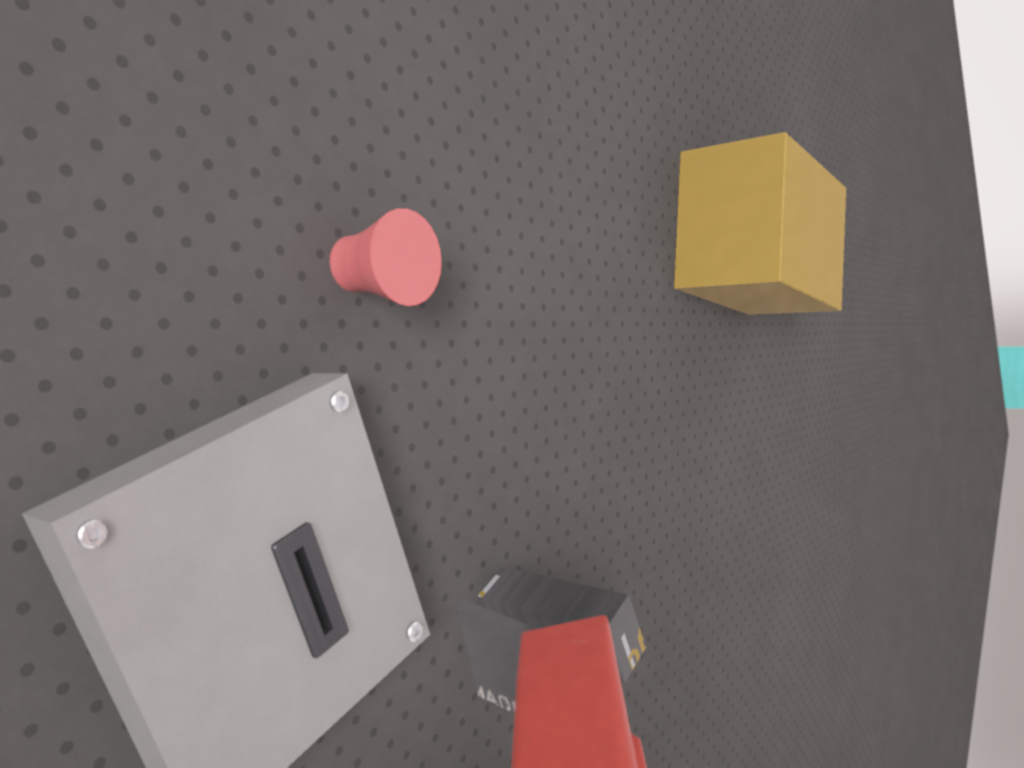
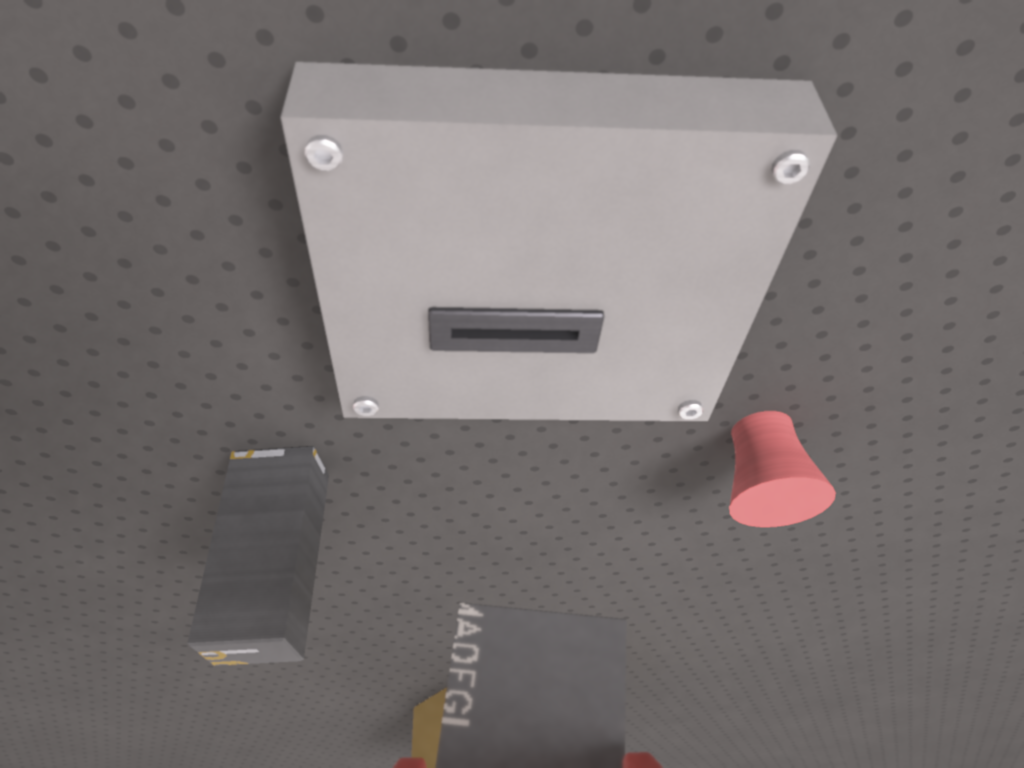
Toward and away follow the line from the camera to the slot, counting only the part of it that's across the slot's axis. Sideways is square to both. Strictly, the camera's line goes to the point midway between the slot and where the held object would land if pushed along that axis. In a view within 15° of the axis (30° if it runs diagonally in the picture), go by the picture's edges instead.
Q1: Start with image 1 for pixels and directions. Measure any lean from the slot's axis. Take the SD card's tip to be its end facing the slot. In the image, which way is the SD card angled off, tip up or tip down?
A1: Tip up

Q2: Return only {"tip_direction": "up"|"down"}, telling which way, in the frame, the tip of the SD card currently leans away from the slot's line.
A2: {"tip_direction": "up"}

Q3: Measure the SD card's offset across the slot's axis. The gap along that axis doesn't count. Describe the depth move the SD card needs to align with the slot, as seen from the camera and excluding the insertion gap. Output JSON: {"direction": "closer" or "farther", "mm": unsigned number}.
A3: {"direction": "farther", "mm": 4.3}

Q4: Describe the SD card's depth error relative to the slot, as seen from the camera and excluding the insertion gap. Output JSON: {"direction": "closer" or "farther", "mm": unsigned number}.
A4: {"direction": "closer", "mm": 4.3}

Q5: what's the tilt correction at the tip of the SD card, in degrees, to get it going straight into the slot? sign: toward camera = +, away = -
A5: -5.5°

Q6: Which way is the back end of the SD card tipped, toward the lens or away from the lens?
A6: Away from the lens

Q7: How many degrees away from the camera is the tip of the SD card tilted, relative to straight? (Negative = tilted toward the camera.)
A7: -5.5°

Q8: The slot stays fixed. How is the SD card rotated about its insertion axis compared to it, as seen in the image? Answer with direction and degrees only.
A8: counterclockwise 3.3 degrees

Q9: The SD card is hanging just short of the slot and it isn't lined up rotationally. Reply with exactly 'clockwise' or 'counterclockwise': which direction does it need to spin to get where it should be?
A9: clockwise

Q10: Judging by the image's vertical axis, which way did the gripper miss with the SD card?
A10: Down

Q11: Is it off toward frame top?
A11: No

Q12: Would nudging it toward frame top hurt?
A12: No
